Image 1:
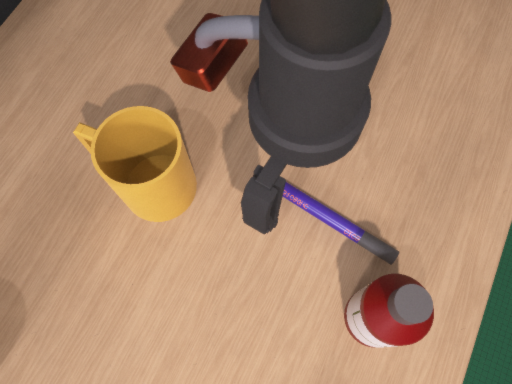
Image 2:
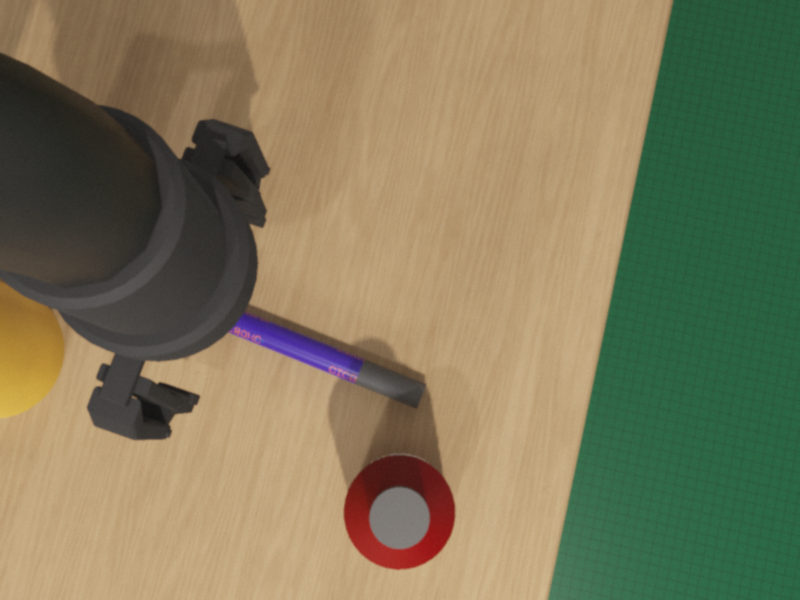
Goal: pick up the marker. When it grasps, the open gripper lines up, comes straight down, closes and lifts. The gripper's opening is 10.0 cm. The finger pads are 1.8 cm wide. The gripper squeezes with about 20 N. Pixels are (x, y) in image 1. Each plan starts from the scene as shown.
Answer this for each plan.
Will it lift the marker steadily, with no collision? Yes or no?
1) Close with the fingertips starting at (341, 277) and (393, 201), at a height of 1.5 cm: No
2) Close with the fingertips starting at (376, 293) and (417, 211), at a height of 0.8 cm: No
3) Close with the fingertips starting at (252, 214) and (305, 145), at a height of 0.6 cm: Yes
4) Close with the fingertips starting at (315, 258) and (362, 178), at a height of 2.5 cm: No
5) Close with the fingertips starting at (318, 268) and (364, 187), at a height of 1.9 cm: No
